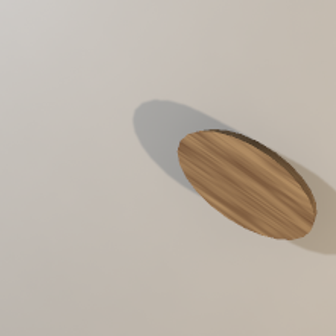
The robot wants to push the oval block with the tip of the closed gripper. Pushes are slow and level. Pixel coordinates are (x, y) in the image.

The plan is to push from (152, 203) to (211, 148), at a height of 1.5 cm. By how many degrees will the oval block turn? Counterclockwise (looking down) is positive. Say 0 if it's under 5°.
-35
